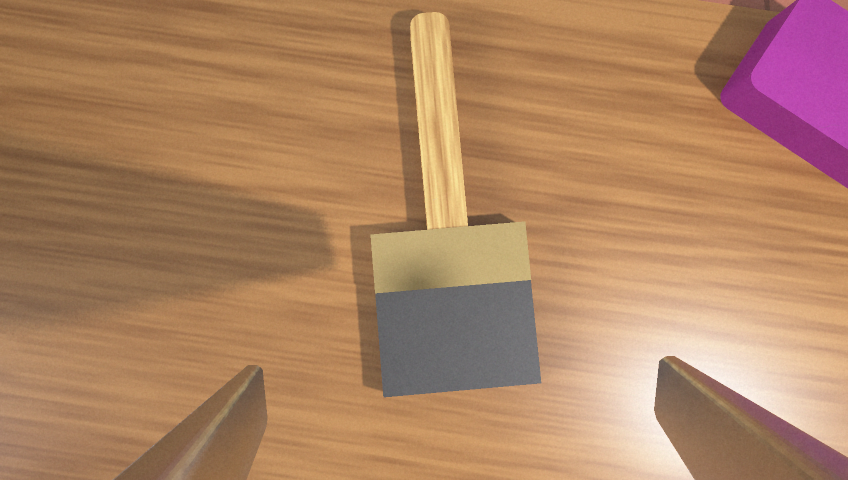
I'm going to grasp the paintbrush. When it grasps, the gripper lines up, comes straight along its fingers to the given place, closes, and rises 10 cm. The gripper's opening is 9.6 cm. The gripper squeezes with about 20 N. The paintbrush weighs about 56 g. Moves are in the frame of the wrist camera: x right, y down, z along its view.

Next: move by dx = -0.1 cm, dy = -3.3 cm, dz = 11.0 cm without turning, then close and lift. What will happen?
It's held firmly, and lifts cleanly.

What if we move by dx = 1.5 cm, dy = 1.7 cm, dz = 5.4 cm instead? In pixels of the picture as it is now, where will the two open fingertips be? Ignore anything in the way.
(353, 398) and (632, 392)

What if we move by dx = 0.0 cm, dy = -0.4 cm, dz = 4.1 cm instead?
(302, 345) and (601, 339)

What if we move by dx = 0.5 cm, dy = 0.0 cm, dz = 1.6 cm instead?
(300, 377) and (650, 369)

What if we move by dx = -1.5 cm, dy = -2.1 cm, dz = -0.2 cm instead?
(201, 309) and (598, 301)

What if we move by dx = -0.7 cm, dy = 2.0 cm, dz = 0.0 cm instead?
(234, 475) and (626, 466)

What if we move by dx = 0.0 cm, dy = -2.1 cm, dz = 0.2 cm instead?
(267, 309) and (653, 301)
